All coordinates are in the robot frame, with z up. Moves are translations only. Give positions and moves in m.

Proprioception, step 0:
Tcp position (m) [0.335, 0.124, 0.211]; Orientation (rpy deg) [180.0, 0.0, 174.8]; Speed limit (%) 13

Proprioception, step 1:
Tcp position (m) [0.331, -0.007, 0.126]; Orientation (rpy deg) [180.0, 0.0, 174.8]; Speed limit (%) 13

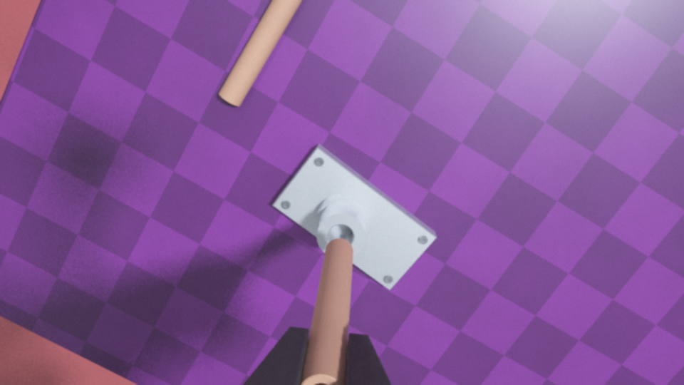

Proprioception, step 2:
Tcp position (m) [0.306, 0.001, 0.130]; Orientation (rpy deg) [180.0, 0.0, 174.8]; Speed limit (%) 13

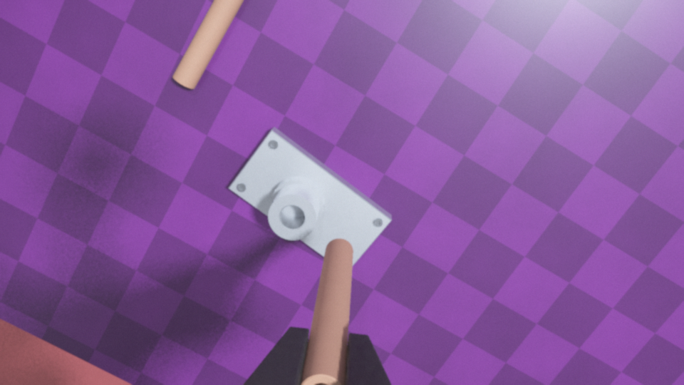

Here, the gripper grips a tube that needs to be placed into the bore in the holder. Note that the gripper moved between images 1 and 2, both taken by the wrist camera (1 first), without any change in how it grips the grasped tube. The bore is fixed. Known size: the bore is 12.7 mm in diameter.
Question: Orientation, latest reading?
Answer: [180.0, 0.0, 174.8]

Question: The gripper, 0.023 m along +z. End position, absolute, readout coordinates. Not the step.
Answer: [0.306, 0.001, 0.153]
